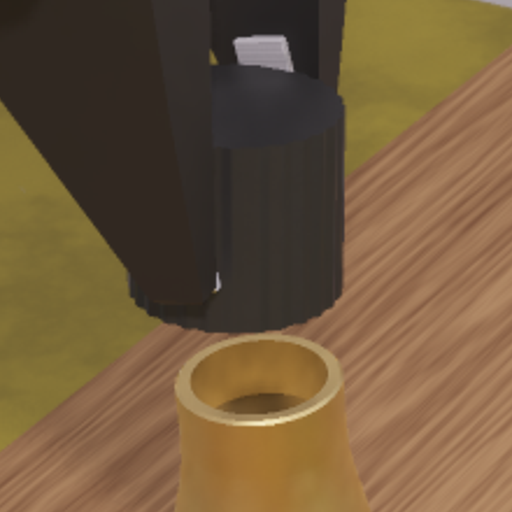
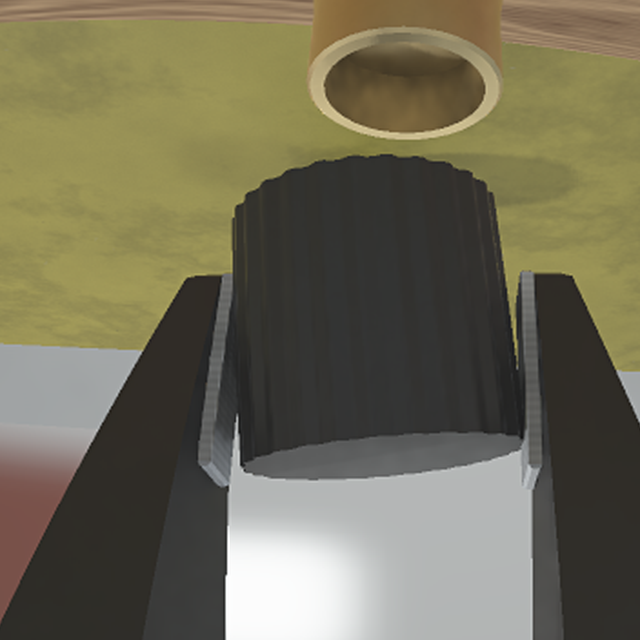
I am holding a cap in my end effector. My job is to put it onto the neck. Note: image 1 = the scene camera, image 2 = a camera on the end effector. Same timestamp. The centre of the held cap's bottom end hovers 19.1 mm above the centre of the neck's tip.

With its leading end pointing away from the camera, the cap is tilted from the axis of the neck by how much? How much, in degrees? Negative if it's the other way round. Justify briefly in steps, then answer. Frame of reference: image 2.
If it were straight, the cap would be seen about 64° from end-on
It's seen about 65° from end-on
Its back end leans 65 - 64 = 1° away from the camera, so its leading end points toward the camera
=> -1
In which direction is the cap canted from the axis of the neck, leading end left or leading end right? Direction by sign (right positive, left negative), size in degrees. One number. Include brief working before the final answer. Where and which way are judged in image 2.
Leading end at (364, 218)
20 mm back along its center line: (376, 377)
If it were straight, that would be at (357, 376)
The difference has a component of 19.0 px right
At about 8.74 px/mm, that's 19.0 / 8.74 = 2.2 mm
Its back end leans asin(2.2 / 20) = 6° that way, so its leading end points left
=> -6
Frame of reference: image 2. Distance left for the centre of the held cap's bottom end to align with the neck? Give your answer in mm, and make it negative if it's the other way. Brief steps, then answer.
Leading end at (364, 218), neck at (404, 91)
Gap along the axis ≈ 19.1 mm
Pushed straight on, it lands at (370, 90)
Its miss has a component of 33.9 px left
Scale that way ≈ 7.56 px/mm
Offset = 33.9 / 7.56 = 4.5 mm
=> -4.5
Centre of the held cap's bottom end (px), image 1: (236, 285)
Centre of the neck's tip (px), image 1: (259, 376)
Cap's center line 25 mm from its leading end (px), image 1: (235, 133)
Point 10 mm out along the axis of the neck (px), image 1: (254, 322)
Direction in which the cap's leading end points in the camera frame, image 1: [-0.07, 0.89, 0.45]
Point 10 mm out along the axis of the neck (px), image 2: (402, 155)
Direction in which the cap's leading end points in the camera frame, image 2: [-0.11, -0.96, 0.26]
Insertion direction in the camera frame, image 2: [0.00, -0.96, 0.29]
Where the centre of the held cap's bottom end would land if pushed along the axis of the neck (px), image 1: (245, 391)
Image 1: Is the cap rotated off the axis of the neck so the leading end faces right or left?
Left
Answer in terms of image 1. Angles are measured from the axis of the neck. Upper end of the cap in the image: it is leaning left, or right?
right
